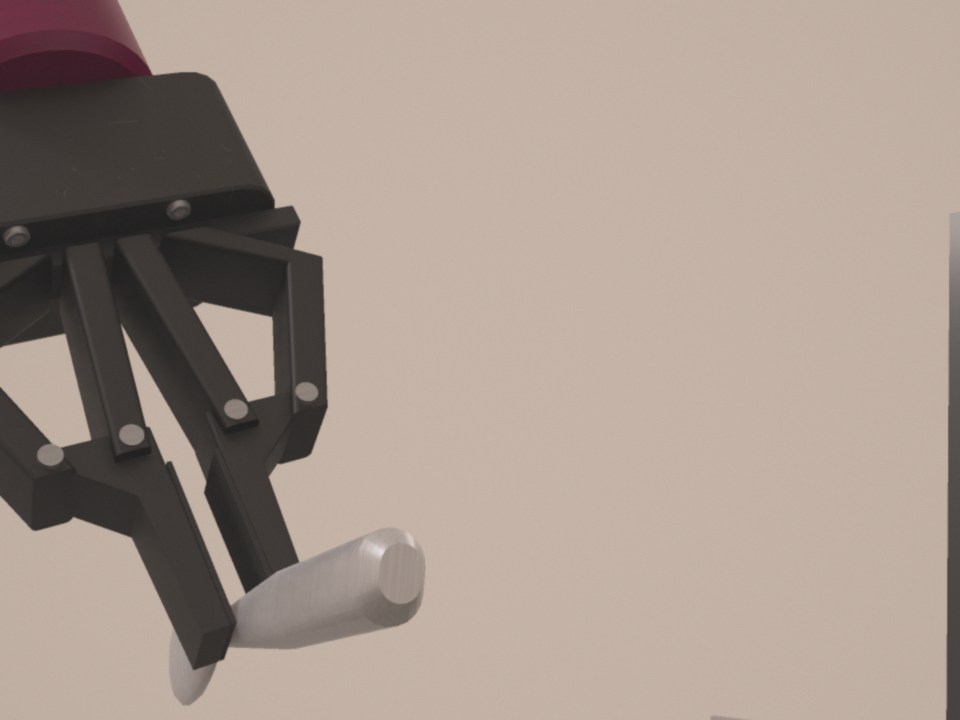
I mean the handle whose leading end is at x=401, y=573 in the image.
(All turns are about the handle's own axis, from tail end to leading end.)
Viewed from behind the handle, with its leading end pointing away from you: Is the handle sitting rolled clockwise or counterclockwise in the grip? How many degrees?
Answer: 24 deg counterclockwise

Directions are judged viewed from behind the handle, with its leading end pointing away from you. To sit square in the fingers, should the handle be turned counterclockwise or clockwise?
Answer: clockwise
